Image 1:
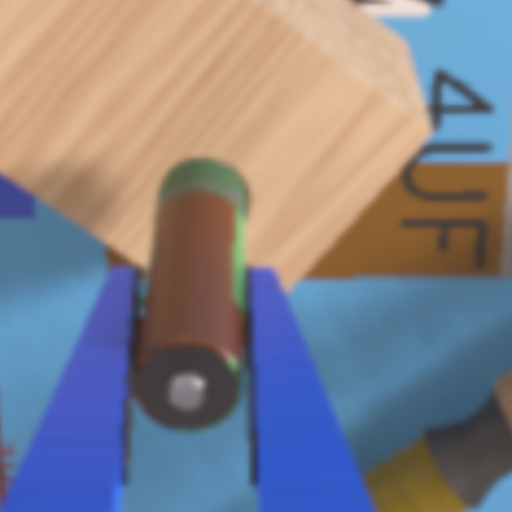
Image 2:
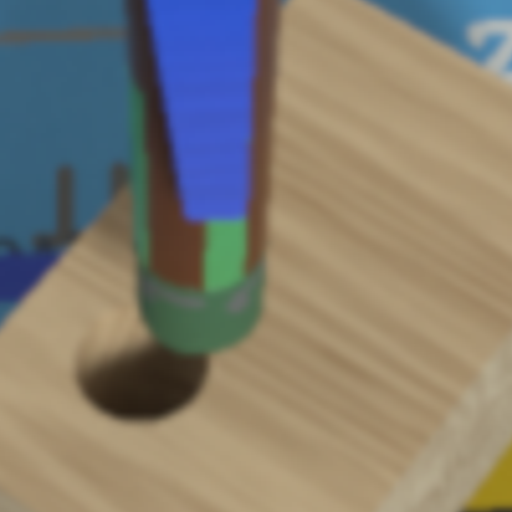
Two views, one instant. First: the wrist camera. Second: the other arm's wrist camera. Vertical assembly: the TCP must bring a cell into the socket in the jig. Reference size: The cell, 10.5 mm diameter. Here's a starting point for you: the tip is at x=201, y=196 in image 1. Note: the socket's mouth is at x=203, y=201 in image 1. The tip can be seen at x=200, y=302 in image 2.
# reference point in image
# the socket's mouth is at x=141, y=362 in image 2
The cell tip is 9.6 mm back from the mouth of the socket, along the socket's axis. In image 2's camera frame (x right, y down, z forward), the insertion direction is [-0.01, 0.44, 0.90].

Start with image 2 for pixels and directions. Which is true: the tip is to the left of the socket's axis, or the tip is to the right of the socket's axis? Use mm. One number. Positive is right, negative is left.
+5.5
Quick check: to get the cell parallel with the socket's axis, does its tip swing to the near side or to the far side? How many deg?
far side, 1.2°
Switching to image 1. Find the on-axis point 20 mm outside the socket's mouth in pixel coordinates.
x=202, y=280
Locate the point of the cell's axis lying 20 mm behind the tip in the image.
x=196, y=273
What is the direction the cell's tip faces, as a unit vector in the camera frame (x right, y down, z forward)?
[0.02, -0.41, 0.91]
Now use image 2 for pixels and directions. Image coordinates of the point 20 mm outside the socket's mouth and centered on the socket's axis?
x=124, y=238
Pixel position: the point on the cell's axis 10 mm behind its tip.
x=200, y=234
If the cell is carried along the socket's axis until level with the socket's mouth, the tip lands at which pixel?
x=204, y=358
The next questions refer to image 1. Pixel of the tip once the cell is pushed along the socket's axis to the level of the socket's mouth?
x=202, y=161
